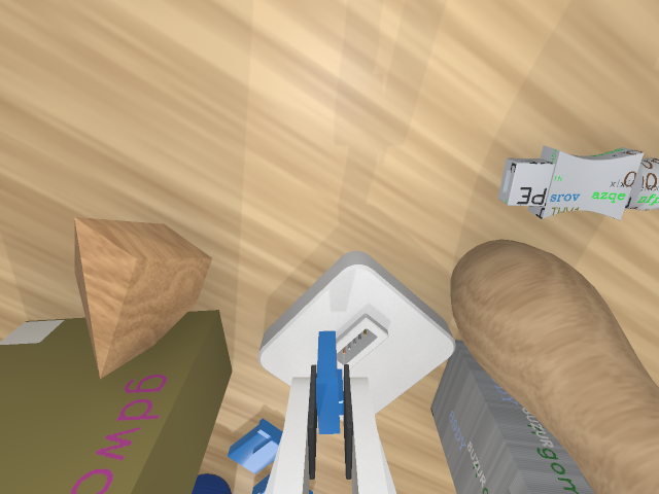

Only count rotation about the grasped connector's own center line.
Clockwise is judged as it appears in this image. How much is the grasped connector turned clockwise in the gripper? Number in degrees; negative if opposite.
-2
